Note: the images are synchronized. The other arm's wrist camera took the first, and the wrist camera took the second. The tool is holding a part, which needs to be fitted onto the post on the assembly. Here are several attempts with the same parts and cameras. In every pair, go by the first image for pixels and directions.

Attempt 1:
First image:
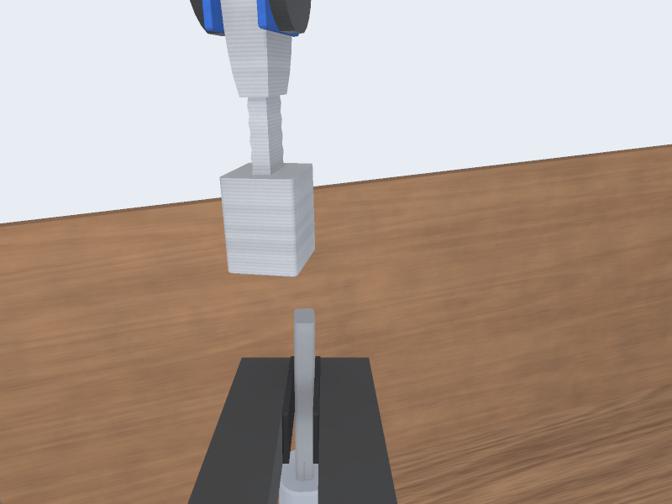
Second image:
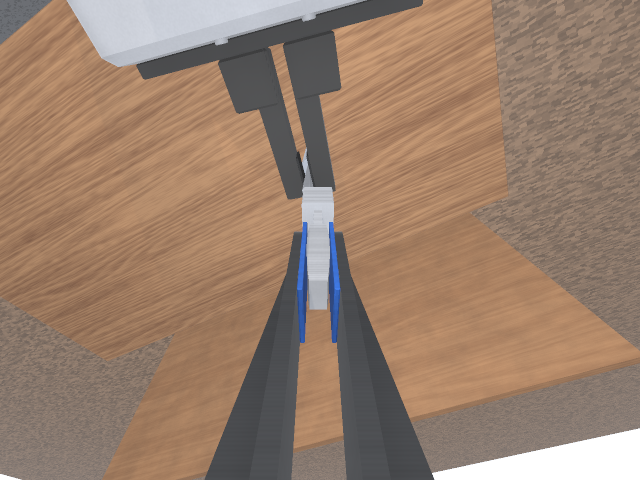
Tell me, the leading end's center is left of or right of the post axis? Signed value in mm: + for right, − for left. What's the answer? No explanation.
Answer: -6.1
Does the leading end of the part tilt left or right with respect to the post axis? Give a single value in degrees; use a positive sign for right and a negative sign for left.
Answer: +2
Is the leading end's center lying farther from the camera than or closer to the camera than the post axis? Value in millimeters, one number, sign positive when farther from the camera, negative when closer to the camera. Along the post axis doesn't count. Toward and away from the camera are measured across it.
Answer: +0.9
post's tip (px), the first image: (304, 315)
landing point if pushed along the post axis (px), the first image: (275, 314)

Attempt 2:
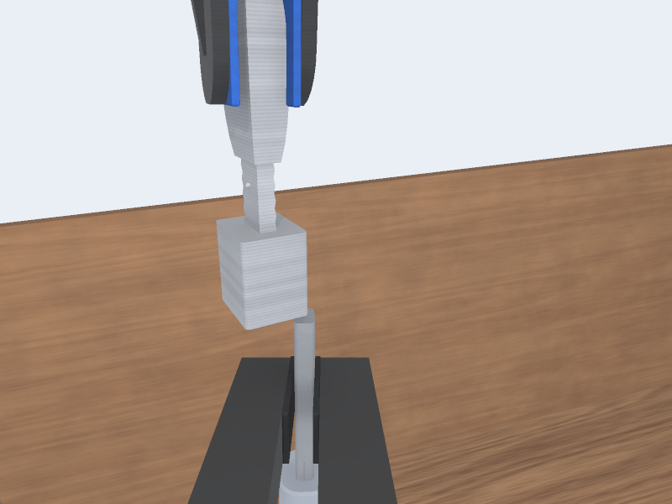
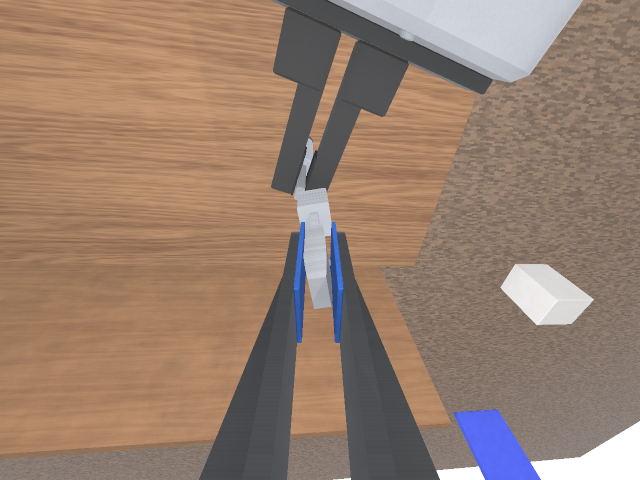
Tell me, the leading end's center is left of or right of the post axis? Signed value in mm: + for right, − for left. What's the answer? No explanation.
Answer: -8.6
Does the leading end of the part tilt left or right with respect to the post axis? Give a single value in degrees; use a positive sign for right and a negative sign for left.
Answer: +1
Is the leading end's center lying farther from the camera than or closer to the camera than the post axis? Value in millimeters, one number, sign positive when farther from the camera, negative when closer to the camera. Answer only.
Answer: +3.8
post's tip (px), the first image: (304, 315)
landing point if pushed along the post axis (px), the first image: (264, 308)
